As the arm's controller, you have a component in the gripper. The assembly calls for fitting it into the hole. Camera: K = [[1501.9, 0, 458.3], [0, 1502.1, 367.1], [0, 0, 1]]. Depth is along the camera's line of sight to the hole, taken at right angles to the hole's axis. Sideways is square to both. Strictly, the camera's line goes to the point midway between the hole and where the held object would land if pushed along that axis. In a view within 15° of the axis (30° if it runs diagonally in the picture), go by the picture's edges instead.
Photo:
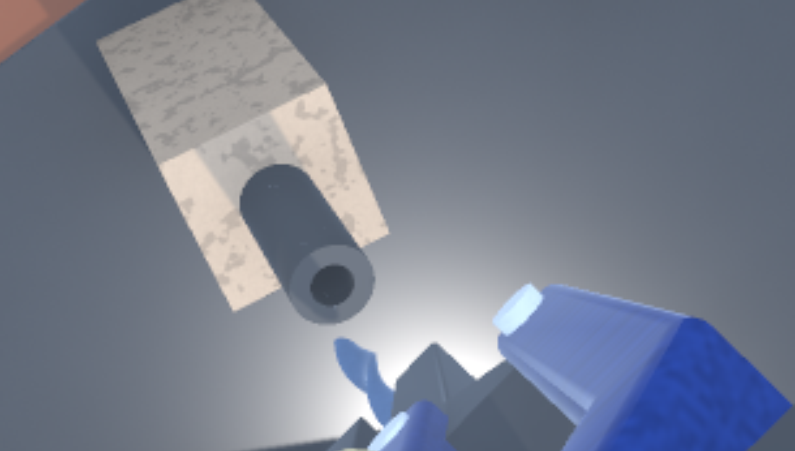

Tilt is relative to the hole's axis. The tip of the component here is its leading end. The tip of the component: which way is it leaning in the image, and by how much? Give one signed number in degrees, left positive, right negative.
3°
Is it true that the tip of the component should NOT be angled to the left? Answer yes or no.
yes
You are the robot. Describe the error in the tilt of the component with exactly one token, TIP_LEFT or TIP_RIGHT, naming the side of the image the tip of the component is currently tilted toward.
TIP_LEFT
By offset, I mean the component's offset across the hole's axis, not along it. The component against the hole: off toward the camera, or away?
away
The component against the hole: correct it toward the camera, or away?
toward the camera
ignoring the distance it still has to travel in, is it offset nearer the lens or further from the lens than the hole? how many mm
further from the lens, 7.1 mm
